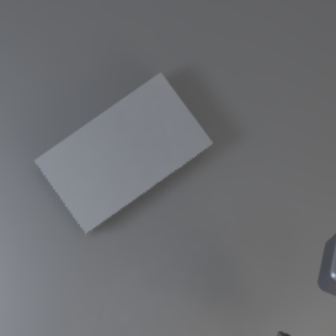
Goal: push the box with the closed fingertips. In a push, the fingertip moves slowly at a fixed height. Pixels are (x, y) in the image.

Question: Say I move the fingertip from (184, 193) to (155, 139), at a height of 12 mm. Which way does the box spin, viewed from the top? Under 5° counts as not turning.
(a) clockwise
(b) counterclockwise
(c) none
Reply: b
